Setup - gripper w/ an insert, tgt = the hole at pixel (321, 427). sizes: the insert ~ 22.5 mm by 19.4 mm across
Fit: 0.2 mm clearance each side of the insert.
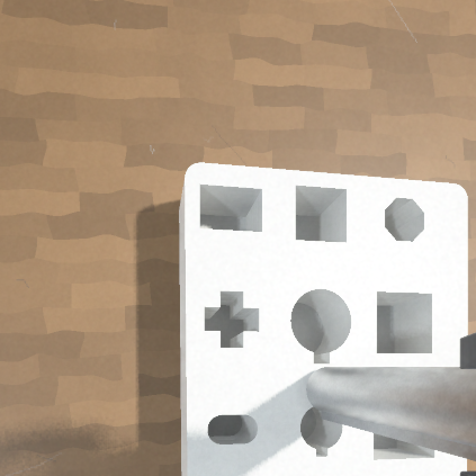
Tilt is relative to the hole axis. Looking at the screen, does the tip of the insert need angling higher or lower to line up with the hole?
Lower
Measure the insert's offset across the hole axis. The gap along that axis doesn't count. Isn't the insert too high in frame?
Yes
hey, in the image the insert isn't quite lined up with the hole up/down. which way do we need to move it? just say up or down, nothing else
down
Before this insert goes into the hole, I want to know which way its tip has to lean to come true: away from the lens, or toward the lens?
Away from the lens
